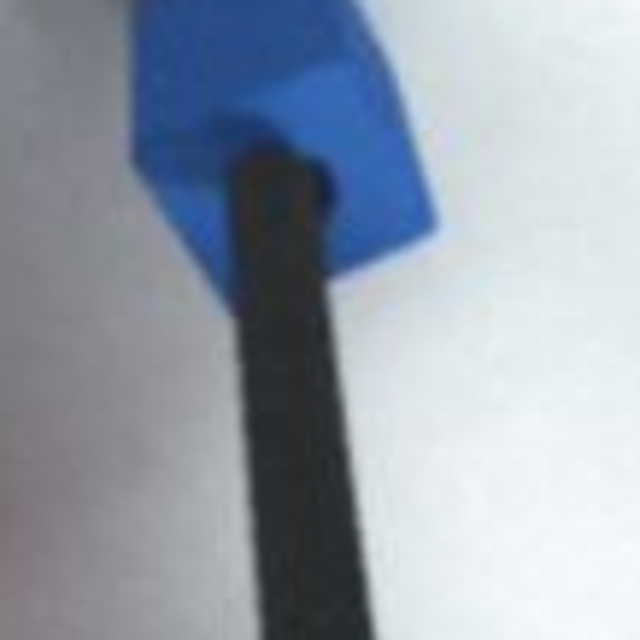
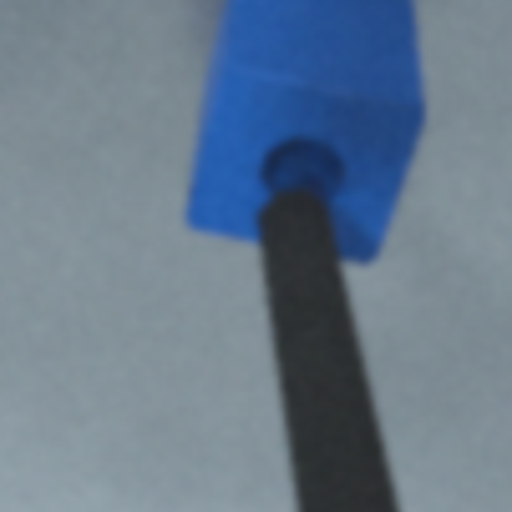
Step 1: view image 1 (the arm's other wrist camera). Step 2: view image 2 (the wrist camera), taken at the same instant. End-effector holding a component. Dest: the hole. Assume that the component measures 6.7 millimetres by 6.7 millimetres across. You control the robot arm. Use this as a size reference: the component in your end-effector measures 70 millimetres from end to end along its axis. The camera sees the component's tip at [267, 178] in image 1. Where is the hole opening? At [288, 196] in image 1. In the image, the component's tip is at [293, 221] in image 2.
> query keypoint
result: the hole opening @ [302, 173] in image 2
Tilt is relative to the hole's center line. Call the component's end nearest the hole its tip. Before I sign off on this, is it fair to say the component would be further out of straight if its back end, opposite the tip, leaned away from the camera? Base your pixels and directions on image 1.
Yes
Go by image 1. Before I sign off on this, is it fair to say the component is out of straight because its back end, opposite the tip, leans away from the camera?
Yes
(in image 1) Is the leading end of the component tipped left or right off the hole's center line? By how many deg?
Right, 1.3°
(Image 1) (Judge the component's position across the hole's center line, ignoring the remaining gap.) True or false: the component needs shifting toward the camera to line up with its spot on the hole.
False
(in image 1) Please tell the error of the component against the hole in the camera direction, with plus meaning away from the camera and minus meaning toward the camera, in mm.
-3.5 mm
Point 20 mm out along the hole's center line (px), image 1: [312, 352]
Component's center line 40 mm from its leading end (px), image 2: [345, 501]
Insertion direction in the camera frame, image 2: [-0.03, -0.45, 0.89]
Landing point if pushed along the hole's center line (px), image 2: [293, 205]
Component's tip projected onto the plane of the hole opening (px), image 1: [265, 160]
